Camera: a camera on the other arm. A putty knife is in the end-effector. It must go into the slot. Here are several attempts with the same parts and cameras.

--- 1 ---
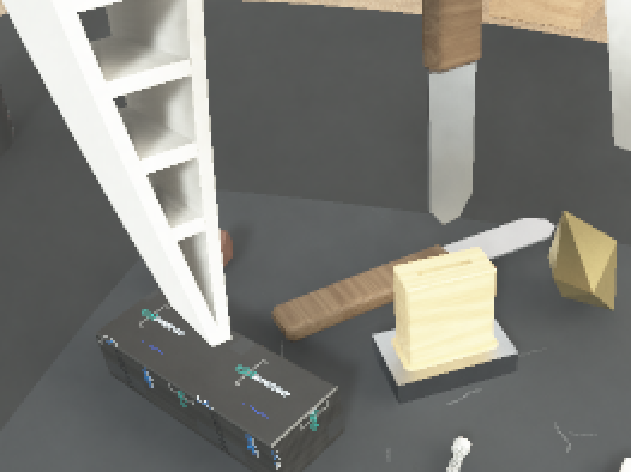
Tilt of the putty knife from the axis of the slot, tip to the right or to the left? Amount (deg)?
0°
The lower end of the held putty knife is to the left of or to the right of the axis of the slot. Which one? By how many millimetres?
2.2 mm right
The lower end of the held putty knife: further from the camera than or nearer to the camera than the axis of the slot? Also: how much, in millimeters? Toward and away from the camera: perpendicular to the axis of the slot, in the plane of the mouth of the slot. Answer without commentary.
2.3 mm further
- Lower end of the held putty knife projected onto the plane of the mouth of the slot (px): (450, 263)
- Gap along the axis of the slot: 19.0 mm

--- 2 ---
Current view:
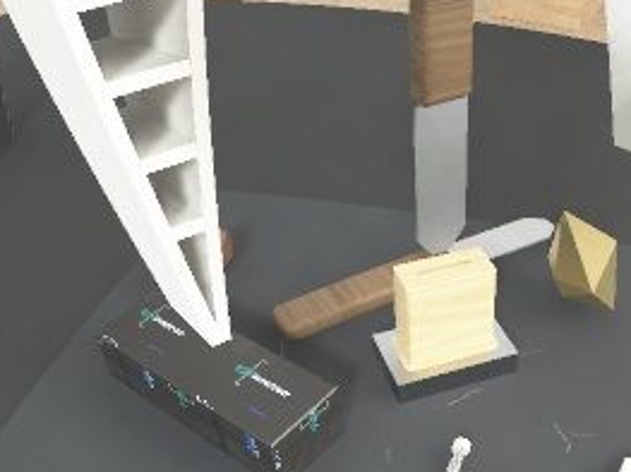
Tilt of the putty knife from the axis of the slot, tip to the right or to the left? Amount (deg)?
0°
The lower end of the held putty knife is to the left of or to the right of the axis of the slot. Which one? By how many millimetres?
1.1 mm left
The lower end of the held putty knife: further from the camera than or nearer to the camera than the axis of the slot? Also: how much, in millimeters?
4.4 mm nearer
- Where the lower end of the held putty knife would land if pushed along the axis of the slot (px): (441, 274)
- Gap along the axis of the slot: 10.2 mm

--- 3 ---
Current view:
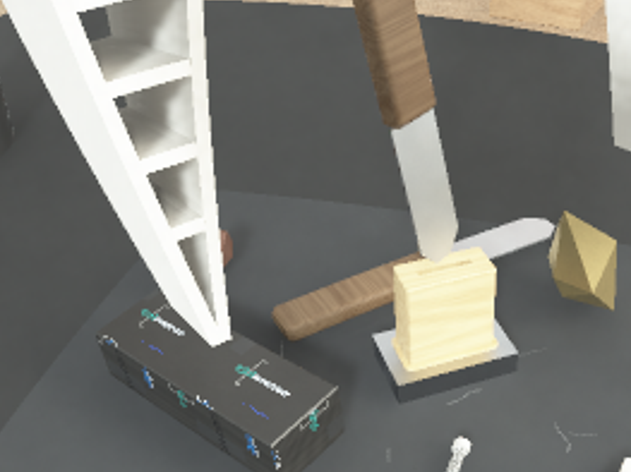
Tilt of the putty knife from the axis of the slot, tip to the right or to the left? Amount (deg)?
10° right
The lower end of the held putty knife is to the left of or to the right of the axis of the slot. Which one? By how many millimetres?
0.4 mm left
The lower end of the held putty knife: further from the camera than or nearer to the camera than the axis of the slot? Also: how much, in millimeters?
5.1 mm further
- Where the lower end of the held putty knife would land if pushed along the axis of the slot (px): (443, 259)
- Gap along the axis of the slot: 0.7 mm

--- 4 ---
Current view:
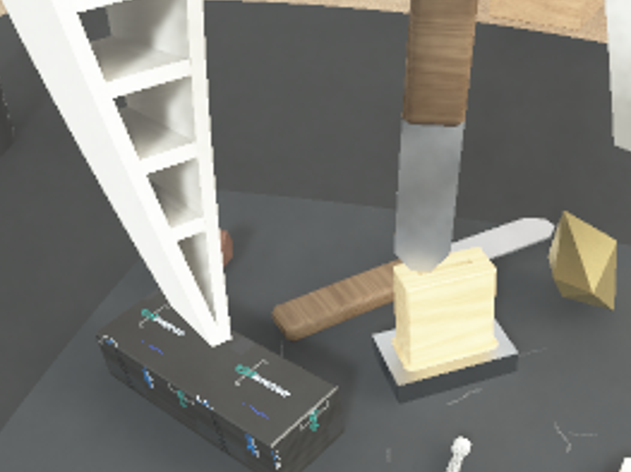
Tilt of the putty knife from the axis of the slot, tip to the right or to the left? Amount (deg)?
5° left
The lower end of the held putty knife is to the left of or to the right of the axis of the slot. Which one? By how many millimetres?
8.5 mm left
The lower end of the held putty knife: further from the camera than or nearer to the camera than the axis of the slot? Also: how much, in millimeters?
4.7 mm nearer
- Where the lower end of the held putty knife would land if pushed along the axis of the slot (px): (420, 275)
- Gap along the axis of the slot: 2.1 mm

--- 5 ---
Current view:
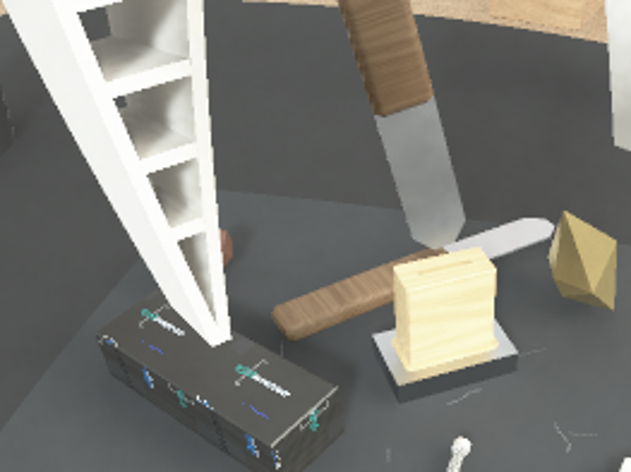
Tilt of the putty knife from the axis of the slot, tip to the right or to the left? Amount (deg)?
12° right
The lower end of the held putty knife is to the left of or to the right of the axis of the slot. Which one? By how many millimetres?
0.2 mm left
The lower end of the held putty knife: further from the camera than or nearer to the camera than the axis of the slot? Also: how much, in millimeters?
0.0 mm
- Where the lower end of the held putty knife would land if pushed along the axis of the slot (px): (443, 267)
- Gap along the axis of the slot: 9.6 mm

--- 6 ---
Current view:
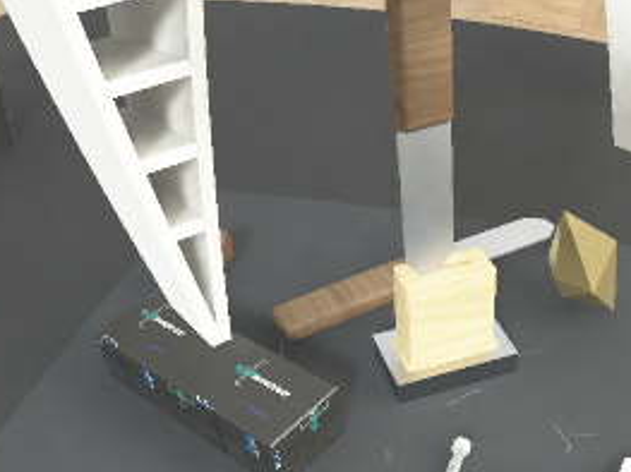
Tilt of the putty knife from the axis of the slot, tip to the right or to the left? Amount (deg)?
2° right
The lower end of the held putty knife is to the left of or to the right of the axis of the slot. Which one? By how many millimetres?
5.0 mm left
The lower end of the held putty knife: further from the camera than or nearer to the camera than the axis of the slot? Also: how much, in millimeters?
3.7 mm nearer
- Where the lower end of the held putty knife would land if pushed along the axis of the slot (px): (430, 273)
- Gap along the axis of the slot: 0.2 mm

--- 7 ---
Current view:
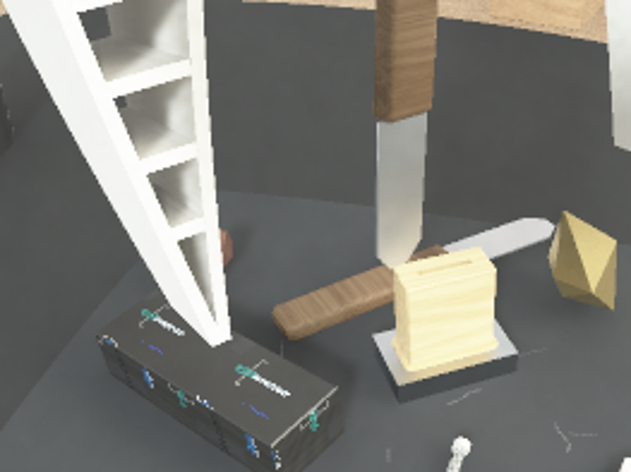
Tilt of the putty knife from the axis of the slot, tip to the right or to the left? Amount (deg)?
3° left
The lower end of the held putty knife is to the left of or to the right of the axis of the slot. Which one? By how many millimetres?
16.6 mm left
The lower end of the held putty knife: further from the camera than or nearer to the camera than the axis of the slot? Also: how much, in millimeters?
3.2 mm nearer
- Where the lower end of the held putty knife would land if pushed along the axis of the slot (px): (398, 274)
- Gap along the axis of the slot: 3.8 mm
